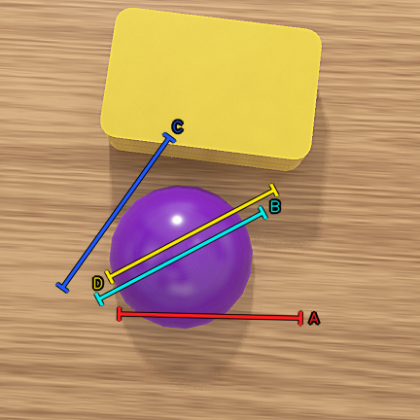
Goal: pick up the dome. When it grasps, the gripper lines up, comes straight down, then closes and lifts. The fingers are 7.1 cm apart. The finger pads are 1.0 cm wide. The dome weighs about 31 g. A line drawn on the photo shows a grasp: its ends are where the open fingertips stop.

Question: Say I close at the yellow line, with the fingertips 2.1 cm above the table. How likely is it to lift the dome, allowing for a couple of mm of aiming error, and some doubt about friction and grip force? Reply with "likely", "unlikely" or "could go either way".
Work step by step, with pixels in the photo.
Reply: Open fingertips: (109, 276) and (274, 190)
Way in: clear.
The fingers overlap it by 0.9 cm from their tips.
They meet a corner or a slope.
That's too steep for friction to hold.
Answer: unlikely
